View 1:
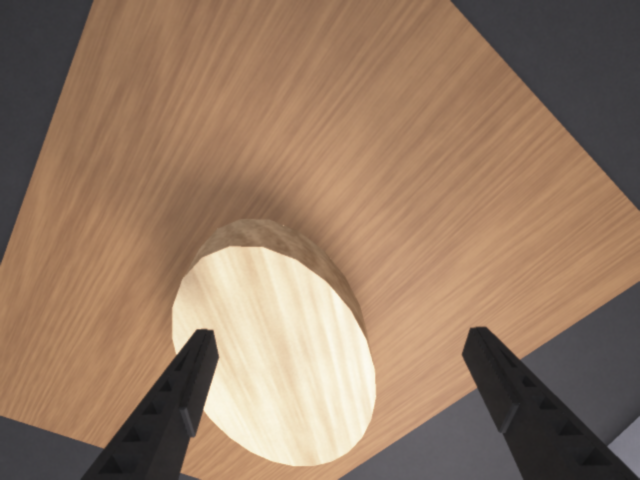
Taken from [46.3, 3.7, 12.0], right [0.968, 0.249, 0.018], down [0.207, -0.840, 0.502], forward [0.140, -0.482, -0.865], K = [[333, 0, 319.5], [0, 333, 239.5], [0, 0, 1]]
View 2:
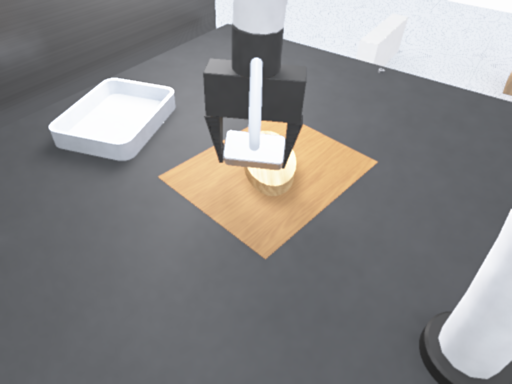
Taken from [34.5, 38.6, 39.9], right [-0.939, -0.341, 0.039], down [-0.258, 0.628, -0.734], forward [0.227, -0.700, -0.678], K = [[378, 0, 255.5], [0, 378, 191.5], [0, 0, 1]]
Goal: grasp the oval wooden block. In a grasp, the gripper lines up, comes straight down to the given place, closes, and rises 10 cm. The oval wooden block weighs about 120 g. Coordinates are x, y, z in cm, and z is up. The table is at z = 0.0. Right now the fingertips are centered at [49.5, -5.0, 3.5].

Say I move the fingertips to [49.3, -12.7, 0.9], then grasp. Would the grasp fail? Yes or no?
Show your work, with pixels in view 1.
Open fingertips: [212, 405] and [377, 402]
Their height above the table: 0.9 cm
Way in: clear.
The fingers overlap it by 1.2 cm from their tips.
Width at the pads: 7.9 cm
Once gripped, the pads press on it about 15° from head-on.
Weight: about 120 g
Center of mass: [283, 363], 3.4 cm horizontally from the middle of where it's gripped
The pads can hold that.
Answer: No
